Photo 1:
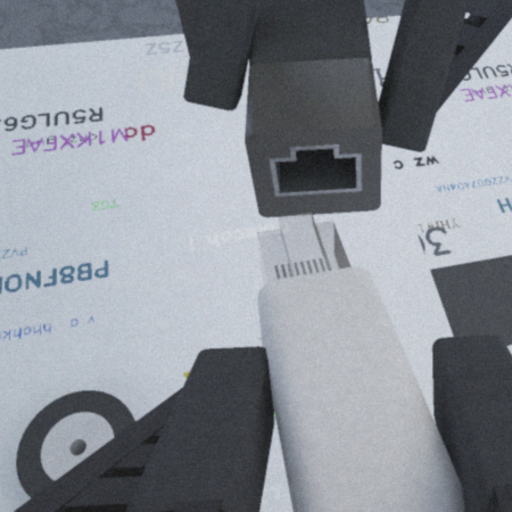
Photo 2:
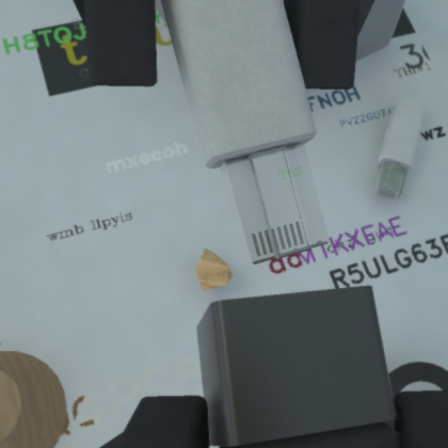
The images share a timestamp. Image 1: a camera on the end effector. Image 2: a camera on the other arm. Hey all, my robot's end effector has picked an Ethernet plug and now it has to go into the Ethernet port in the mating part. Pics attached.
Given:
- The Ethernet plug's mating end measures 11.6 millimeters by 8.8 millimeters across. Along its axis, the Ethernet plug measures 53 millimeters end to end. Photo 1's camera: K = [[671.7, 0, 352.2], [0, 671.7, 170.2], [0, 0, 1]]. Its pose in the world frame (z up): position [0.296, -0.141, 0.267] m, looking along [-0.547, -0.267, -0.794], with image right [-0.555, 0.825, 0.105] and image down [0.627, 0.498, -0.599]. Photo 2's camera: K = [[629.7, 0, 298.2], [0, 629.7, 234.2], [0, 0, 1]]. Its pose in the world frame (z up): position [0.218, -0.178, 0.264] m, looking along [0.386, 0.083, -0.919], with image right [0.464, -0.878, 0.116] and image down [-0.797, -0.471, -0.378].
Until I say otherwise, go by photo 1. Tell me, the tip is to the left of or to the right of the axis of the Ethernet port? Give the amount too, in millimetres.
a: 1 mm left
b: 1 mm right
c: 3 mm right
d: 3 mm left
d
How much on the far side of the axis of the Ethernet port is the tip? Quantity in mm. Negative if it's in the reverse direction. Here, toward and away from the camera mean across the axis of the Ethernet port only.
+6
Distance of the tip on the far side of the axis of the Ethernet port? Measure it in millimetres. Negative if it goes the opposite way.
+6
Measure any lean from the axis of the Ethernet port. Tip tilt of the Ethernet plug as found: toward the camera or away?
As found, the tip is tilted 17° away from the camera.
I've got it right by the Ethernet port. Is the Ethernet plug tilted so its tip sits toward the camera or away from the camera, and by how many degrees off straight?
Tip away from the camera, 17°
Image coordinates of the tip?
x=296, y=243
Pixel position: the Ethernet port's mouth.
x=316, y=175
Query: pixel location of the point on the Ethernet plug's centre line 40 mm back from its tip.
x=364, y=471
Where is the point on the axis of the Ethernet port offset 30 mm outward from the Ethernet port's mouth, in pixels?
x=323, y=352
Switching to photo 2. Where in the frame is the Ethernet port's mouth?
x=278, y=308
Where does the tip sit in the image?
x=286, y=253
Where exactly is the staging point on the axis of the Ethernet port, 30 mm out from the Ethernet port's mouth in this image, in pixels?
x=250, y=106
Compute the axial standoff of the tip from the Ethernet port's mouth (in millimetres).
9 mm
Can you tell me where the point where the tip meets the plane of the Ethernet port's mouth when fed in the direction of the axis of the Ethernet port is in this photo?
x=295, y=313
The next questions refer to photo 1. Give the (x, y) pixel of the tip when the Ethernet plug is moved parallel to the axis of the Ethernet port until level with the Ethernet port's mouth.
x=296, y=198
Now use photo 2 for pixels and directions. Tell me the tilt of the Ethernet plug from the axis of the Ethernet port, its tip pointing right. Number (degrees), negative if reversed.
+7
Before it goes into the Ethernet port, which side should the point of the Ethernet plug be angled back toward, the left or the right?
It should be angled back toward the left.
